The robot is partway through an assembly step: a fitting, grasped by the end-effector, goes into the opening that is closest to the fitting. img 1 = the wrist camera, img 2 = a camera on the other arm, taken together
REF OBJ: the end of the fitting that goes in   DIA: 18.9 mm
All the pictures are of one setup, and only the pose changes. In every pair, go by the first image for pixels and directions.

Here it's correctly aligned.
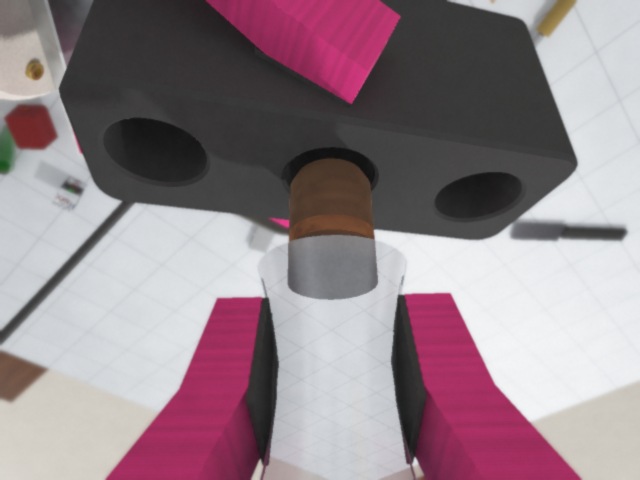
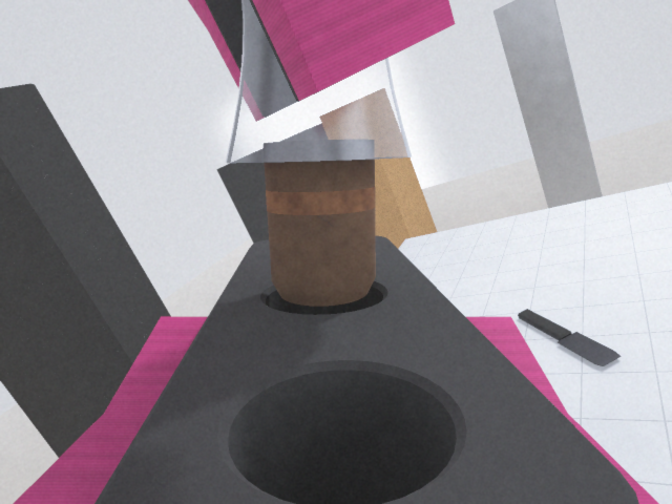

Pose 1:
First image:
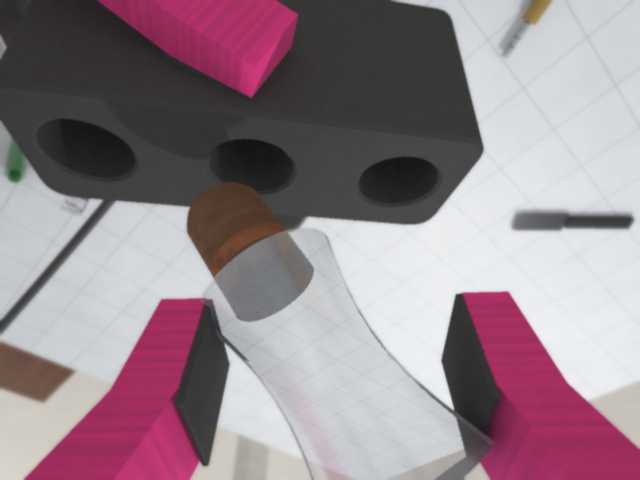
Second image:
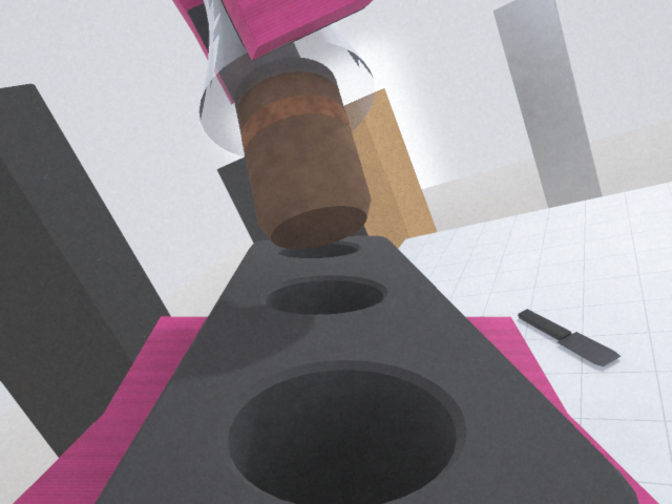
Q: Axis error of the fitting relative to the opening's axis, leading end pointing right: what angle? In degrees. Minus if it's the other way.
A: -31
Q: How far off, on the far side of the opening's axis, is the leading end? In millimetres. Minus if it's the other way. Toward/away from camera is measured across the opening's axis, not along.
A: -0.3
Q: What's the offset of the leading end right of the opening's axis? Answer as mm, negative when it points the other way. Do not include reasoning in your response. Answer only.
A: -6.7
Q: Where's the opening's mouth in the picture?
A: [251, 169]
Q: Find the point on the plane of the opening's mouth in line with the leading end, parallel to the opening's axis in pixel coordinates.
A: [224, 165]
